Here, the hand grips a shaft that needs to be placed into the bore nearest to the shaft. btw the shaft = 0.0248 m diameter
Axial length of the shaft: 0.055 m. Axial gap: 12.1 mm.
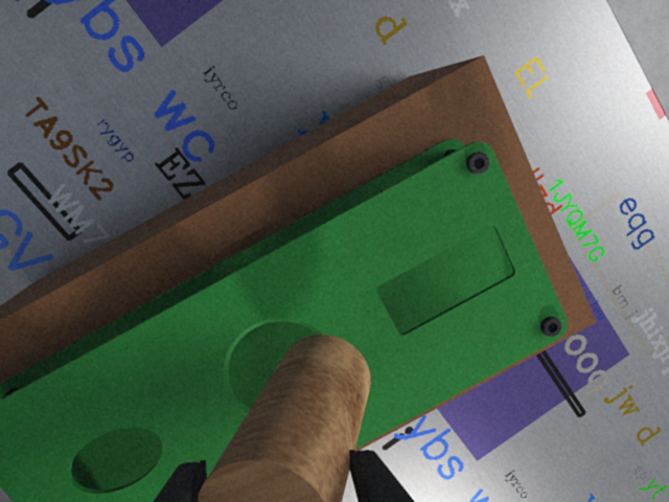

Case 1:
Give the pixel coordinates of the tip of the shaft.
(324, 377)
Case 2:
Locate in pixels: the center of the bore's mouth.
(280, 371)
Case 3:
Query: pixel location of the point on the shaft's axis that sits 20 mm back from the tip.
(307, 416)
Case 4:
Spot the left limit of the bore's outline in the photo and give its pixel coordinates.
(228, 379)
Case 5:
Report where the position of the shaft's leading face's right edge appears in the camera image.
(370, 376)
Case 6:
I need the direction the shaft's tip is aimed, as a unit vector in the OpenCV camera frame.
[0.18, -0.25, 0.95]
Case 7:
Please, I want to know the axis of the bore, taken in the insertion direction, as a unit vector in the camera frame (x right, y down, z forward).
[-0.11, -0.23, 0.97]
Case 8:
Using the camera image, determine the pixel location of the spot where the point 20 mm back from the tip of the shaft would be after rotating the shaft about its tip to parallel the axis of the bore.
(333, 416)
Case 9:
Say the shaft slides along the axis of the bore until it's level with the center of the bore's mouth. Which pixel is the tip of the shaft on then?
(320, 358)
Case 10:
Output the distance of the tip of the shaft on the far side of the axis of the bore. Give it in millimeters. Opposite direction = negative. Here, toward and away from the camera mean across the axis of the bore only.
-2.2
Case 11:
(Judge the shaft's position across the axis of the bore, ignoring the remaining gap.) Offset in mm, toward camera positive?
2.2 mm
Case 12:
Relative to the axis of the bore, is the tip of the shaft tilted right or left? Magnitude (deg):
17° right
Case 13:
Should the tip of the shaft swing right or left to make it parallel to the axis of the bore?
Left
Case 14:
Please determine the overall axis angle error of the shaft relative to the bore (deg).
17
